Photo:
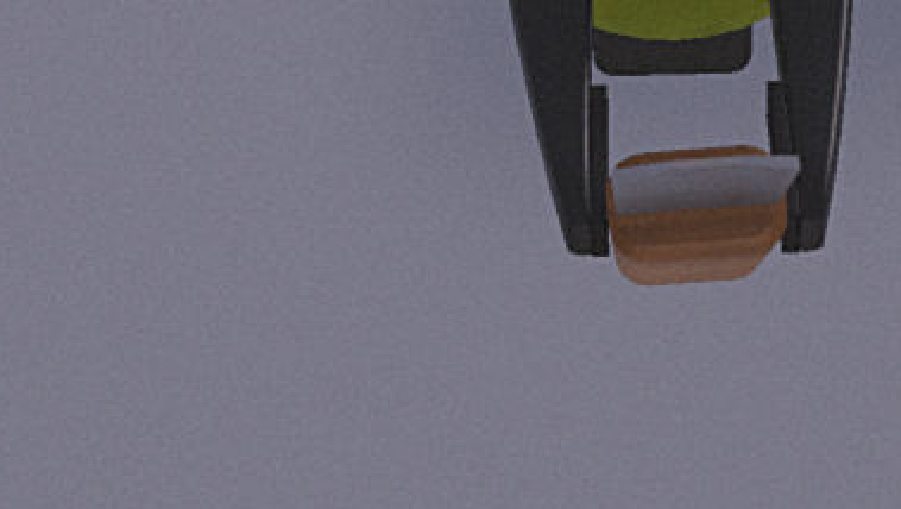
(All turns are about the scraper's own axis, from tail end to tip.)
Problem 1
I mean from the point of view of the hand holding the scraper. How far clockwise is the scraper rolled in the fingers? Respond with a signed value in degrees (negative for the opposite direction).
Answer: 3
